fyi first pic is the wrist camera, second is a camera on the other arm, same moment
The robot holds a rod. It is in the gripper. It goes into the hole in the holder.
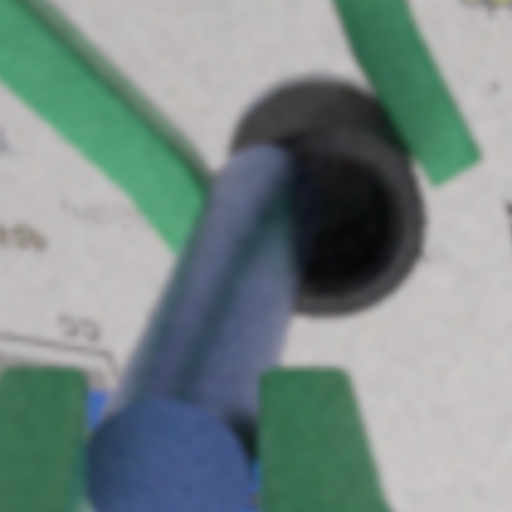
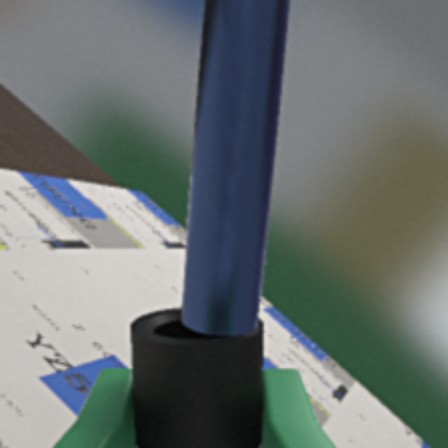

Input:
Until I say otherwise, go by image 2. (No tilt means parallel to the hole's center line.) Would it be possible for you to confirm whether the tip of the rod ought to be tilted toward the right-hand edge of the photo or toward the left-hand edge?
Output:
It ought to be tilted toward the right-hand edge.

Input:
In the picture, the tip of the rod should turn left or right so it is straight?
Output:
right

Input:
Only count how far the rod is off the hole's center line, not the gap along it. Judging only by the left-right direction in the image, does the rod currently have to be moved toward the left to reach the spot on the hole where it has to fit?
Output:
Yes

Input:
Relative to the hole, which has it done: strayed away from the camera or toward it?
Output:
toward

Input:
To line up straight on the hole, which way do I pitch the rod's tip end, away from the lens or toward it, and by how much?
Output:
Toward the lens, 4.8°

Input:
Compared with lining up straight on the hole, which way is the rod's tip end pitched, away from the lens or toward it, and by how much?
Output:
Away from the lens, 4.8°
